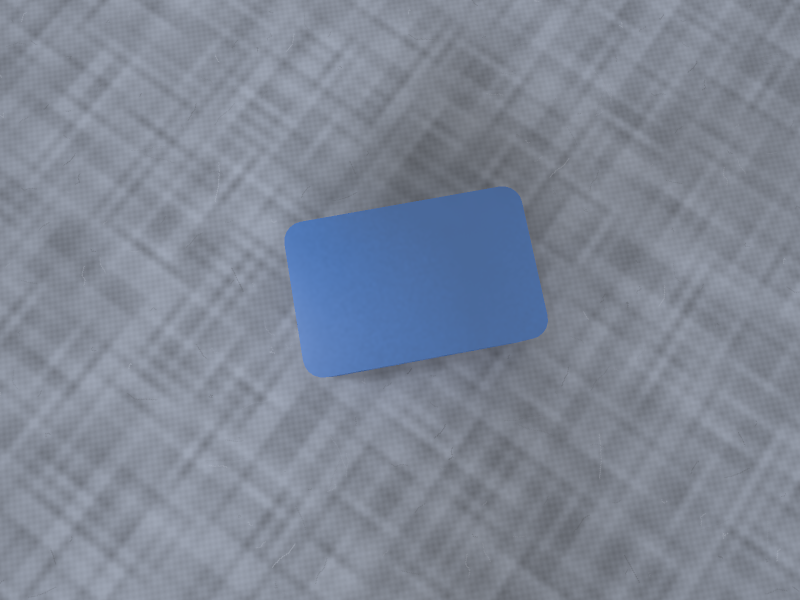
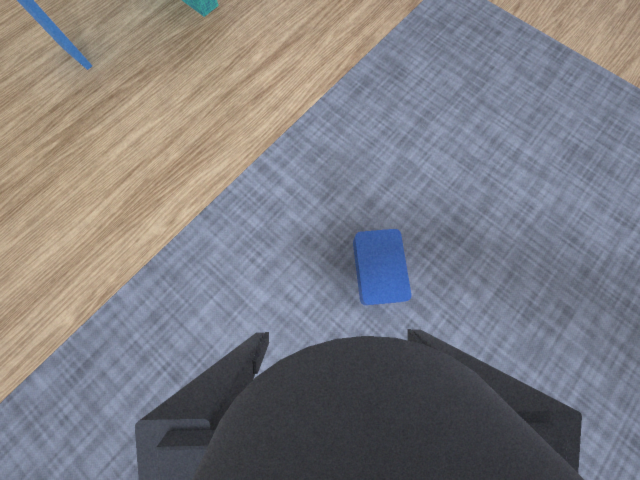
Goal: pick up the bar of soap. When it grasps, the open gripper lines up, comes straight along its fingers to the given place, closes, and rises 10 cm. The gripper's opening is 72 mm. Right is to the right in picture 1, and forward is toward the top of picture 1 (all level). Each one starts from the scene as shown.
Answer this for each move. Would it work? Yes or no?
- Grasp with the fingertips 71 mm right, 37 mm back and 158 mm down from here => No
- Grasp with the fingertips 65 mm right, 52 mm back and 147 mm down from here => Yes
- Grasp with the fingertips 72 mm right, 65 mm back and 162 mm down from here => No
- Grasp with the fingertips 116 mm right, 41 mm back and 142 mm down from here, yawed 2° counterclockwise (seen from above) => No
